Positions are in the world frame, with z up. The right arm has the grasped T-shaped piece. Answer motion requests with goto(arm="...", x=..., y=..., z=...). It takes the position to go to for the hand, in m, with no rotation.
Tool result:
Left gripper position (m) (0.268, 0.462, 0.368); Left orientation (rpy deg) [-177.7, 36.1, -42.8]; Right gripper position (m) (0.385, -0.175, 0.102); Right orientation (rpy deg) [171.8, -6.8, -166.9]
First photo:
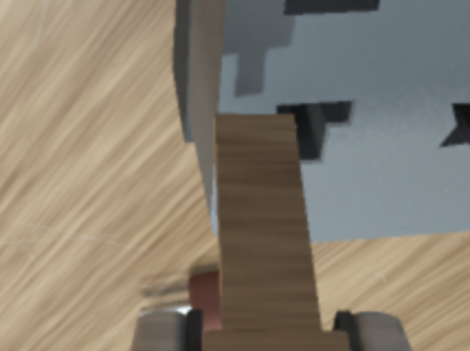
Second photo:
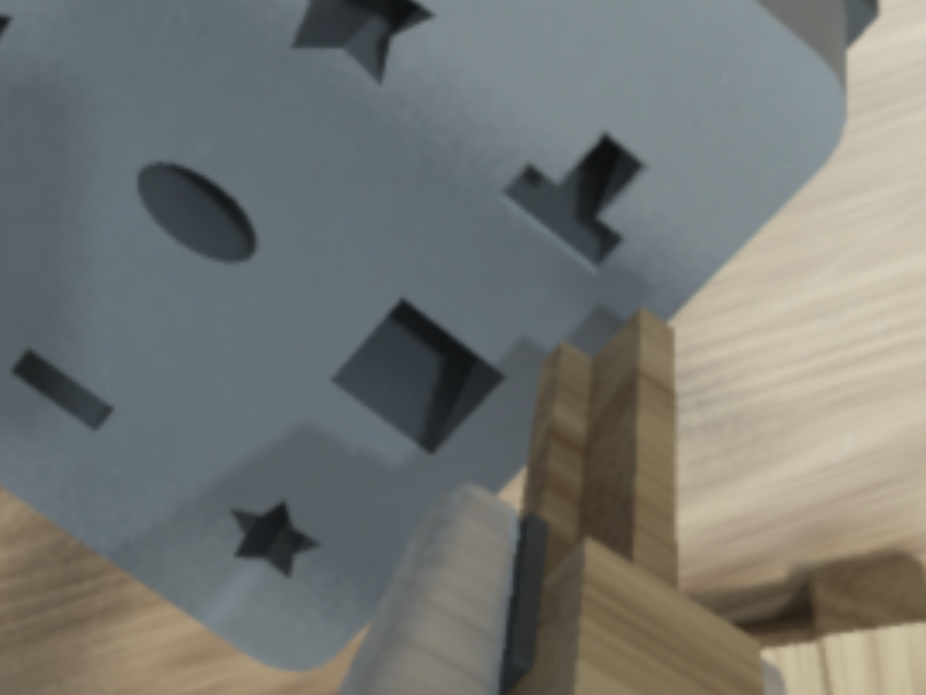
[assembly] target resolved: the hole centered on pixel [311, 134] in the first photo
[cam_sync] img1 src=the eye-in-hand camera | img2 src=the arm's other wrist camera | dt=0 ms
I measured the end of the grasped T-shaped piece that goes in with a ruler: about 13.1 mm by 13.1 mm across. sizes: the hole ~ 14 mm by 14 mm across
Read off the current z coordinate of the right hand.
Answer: 0.102
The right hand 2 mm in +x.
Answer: goto(arm="right", x=0.387, y=-0.175, z=0.102)
